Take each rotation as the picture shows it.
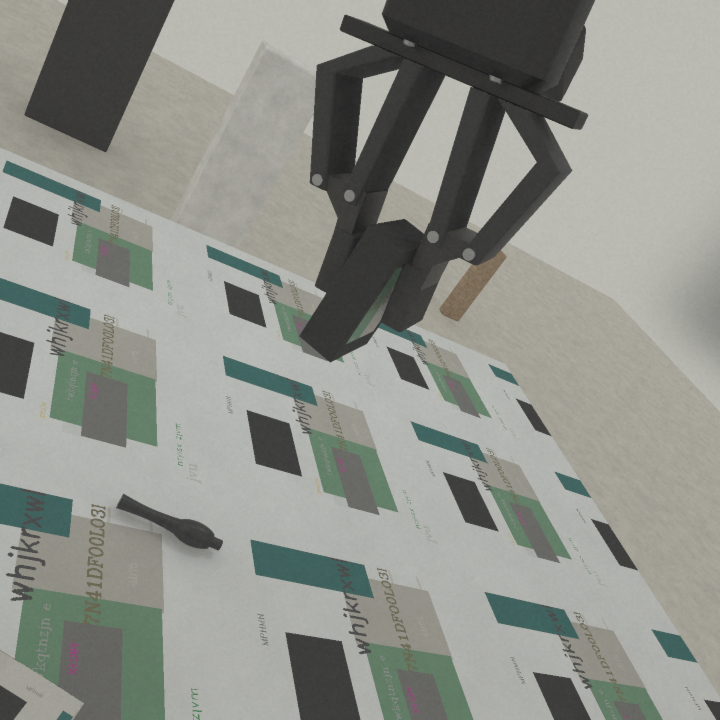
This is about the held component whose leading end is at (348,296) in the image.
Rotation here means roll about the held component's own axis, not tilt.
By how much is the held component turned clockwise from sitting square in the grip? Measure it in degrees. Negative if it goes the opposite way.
11
